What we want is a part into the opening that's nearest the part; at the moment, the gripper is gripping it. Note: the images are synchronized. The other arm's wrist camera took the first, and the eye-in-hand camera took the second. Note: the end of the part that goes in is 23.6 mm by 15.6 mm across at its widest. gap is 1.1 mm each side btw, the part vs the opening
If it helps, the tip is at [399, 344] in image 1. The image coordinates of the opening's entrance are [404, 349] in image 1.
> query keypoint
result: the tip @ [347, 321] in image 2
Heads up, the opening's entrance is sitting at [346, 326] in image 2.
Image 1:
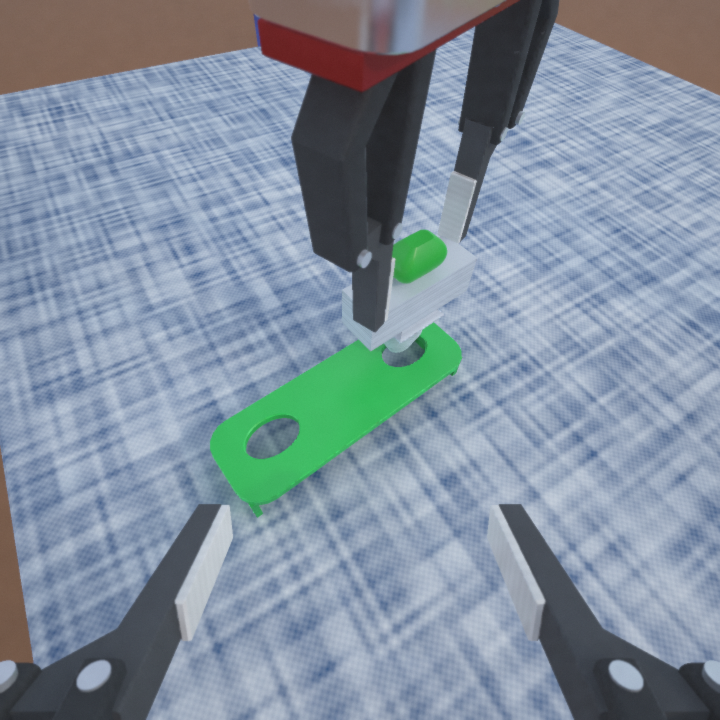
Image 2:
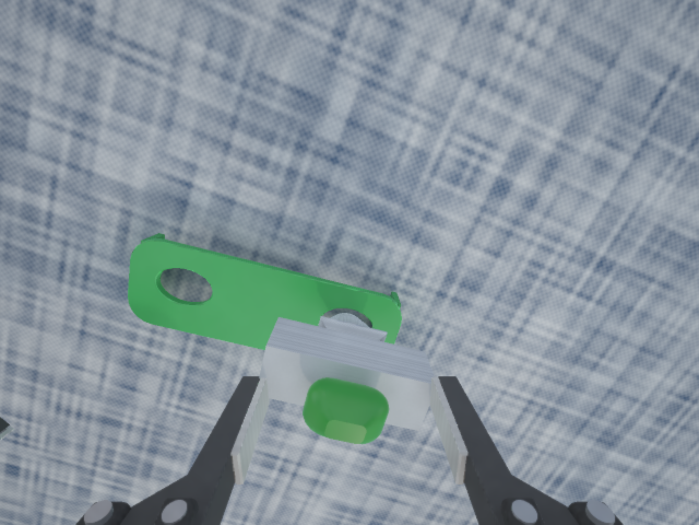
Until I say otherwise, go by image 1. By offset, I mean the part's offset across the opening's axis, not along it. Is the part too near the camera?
No

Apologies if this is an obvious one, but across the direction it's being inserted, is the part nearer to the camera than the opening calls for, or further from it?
further

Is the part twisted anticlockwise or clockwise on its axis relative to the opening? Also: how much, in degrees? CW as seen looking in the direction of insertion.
0°

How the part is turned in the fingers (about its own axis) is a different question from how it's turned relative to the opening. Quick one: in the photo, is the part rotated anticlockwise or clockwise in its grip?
It's rotated clockwise in its grip.

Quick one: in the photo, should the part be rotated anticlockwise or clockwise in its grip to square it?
It should be rotated anticlockwise in its grip.

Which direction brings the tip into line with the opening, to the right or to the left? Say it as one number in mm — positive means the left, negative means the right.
-2.8

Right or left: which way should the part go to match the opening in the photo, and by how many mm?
Right, 2.8 mm

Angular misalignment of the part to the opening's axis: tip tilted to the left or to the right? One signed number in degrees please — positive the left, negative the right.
0
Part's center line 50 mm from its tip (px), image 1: [412, 270]
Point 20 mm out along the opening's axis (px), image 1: [409, 323]
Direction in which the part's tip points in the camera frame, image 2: [0.00, -0.31, 0.95]
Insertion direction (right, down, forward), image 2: [0.00, -0.31, 0.95]
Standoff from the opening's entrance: 1.4 mm
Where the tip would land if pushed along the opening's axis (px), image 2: [347, 320]
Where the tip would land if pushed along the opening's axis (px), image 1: [399, 346]

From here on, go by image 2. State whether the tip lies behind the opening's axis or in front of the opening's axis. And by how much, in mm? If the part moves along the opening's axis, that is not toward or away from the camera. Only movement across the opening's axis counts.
In front, 3.2 mm

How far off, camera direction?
3.2 mm too close to the camera.
